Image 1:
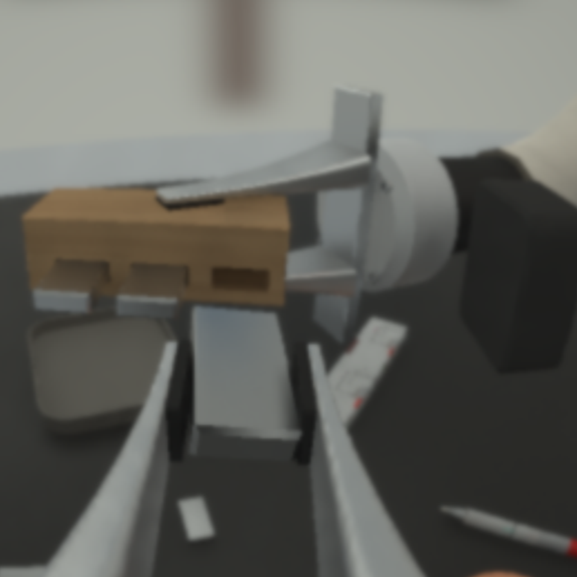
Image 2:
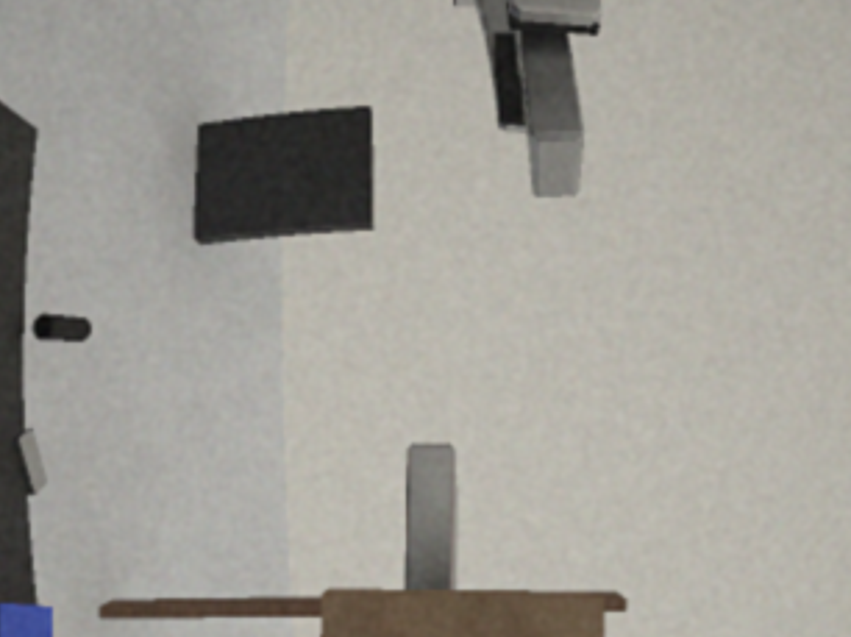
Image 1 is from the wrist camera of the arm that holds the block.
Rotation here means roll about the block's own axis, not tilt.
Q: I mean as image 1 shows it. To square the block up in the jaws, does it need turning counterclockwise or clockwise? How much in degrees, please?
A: 8° counterclockwise
